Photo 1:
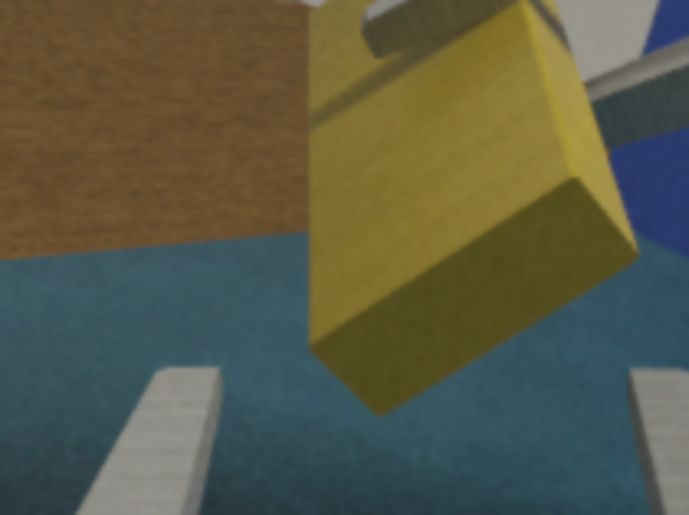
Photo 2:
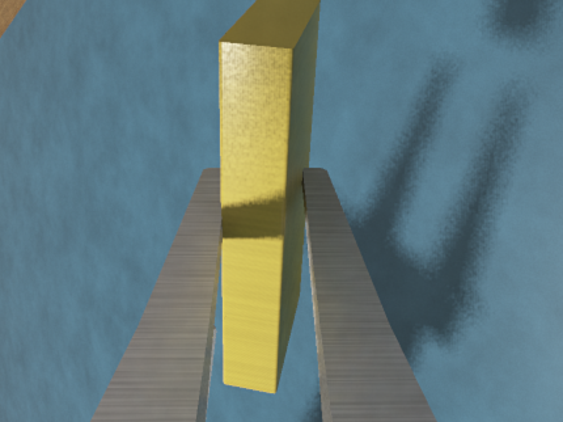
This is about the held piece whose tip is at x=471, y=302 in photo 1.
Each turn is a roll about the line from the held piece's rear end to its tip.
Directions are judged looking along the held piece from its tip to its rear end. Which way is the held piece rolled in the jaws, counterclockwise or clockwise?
counterclockwise
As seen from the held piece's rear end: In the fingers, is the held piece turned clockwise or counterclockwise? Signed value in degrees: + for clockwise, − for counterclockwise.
12.3
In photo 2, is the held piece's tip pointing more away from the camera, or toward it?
away
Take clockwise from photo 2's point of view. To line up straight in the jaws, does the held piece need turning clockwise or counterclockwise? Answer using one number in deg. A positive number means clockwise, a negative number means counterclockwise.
-12.3
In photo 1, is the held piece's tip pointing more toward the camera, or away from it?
toward
